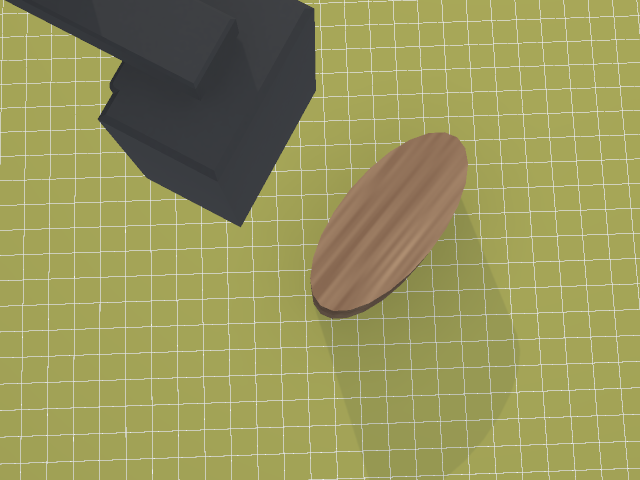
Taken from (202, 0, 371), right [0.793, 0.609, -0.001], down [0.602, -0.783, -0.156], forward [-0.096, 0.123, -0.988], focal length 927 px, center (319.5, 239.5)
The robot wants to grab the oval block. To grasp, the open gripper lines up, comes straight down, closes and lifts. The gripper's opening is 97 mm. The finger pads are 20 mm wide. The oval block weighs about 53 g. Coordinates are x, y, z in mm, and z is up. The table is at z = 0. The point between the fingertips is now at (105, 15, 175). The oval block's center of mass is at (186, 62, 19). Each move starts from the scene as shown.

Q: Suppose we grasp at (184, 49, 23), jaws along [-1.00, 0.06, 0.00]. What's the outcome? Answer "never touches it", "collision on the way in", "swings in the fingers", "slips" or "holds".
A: holds

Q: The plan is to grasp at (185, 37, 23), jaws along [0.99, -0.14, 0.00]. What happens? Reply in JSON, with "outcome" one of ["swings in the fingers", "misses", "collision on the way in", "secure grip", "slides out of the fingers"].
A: {"outcome": "secure grip"}

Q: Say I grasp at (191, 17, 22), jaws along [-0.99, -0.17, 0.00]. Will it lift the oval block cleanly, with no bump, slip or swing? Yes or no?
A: No
